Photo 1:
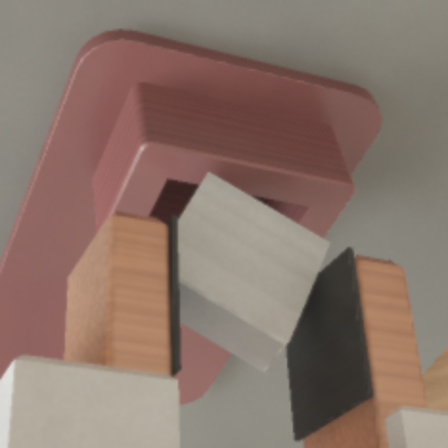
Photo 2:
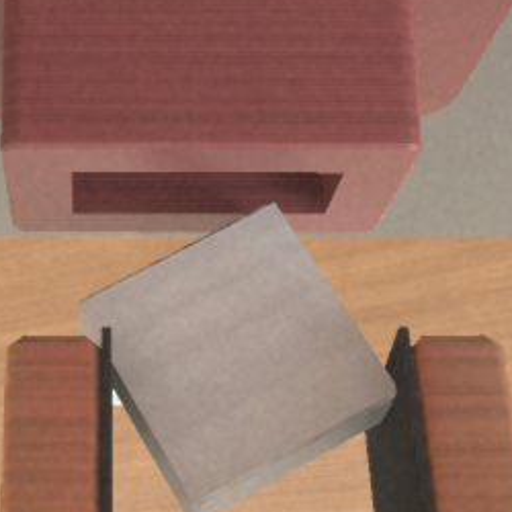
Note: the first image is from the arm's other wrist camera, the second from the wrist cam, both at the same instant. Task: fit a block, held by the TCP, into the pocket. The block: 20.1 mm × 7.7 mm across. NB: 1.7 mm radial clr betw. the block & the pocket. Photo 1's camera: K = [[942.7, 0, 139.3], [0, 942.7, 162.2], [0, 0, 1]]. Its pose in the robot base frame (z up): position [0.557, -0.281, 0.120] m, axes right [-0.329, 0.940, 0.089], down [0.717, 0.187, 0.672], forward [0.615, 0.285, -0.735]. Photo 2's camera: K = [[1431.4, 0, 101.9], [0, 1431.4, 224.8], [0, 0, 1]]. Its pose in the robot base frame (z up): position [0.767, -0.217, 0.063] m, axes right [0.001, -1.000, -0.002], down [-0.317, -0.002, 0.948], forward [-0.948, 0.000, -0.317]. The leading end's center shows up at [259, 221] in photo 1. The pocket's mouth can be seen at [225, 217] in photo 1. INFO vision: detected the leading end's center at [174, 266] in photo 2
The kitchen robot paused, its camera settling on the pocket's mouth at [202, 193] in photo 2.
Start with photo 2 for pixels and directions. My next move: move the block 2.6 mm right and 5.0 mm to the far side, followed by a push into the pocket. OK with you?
No. That move goes the wrong way. Tilt the block's rear end 29° left and 5° to the far side, pivoting on its leading end. Shift the block 2.6 mm right and 5.0 mm to the near side. Then slide it straight in.
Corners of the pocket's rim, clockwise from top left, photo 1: [167, 178], [309, 206], [278, 254], [142, 229]
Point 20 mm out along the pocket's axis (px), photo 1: [248, 321]
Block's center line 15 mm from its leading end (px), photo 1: [223, 289]
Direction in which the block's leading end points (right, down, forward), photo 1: [0.41, -0.57, 0.71]
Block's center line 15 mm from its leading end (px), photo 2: [260, 404]
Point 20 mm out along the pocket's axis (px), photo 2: [207, 416]
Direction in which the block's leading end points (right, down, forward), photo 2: [-0.48, -0.79, 0.37]
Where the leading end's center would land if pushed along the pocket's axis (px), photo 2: [174, 212]
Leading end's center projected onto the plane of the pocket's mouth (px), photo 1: [252, 197]

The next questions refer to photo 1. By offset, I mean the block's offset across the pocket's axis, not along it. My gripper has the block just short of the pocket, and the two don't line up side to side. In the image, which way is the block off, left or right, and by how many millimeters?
Right, 4.7 mm

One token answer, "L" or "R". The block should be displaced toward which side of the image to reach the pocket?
L
